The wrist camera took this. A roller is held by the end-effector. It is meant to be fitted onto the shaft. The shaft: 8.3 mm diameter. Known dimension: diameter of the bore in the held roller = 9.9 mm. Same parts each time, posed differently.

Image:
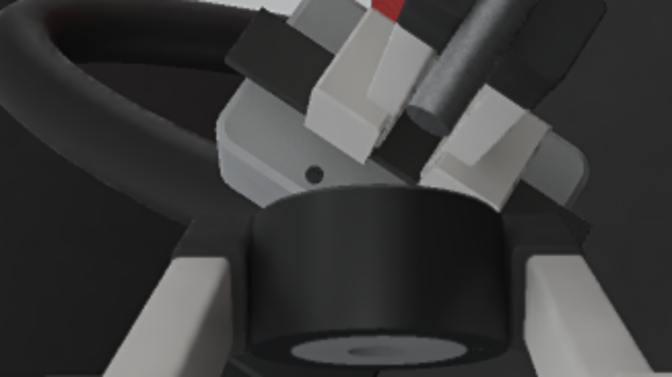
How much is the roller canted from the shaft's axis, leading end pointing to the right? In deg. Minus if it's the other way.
-32
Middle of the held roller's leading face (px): (378, 221)
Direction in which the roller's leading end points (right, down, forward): [-0.01, -0.96, 0.29]

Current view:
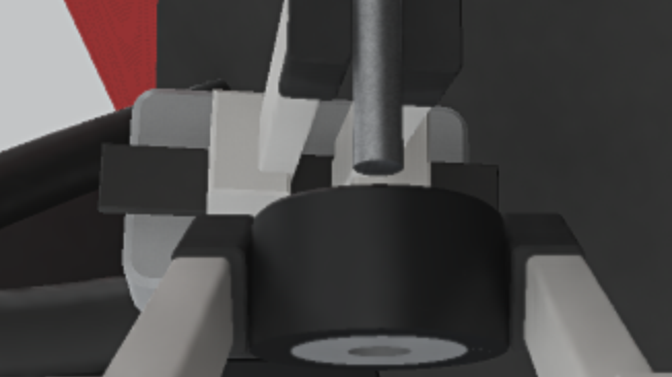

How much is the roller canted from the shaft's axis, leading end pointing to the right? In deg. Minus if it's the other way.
0
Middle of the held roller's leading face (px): (378, 221)
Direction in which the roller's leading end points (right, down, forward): [-0.01, -0.96, 0.29]
